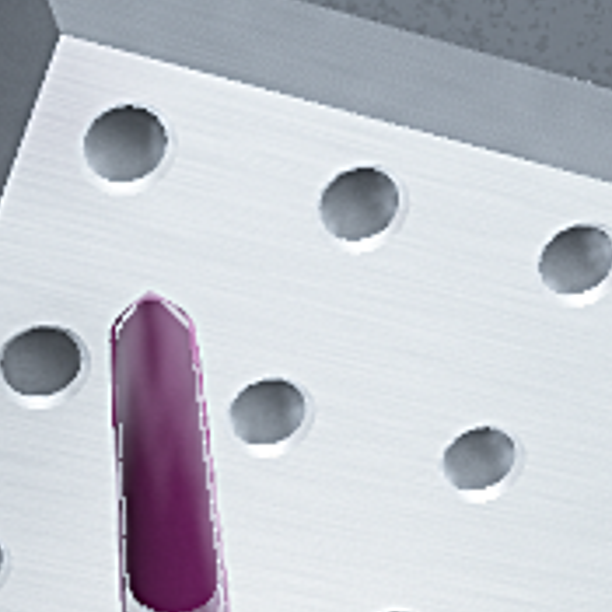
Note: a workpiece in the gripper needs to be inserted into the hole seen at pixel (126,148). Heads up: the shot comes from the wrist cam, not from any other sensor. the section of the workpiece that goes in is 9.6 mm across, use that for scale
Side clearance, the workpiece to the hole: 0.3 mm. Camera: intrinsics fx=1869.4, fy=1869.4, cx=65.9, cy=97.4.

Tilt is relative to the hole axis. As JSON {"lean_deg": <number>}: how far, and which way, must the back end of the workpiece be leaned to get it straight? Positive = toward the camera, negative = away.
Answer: {"lean_deg": -4}
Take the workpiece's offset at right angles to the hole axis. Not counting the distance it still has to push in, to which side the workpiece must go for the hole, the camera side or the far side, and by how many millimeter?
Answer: To the camera side, 10.3 mm.
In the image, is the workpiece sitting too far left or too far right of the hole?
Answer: Left
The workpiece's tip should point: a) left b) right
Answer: a
